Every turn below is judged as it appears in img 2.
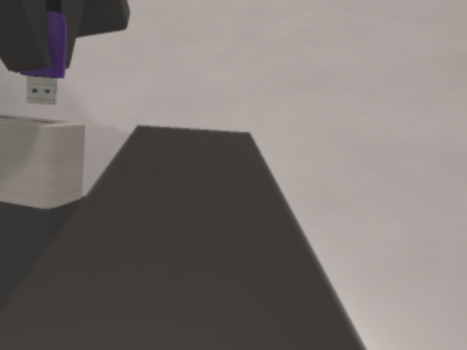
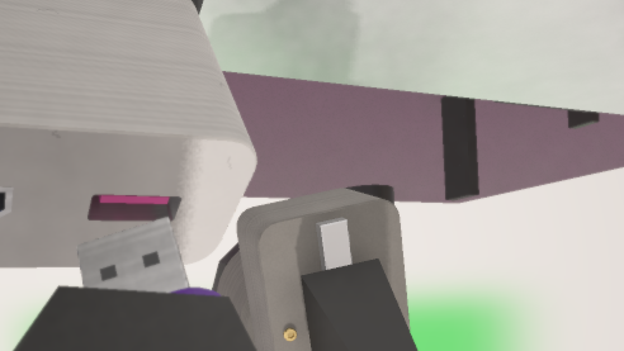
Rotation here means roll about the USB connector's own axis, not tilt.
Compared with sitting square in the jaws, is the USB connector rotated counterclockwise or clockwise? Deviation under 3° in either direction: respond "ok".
counterclockwise

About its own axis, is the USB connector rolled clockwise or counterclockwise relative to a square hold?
counterclockwise
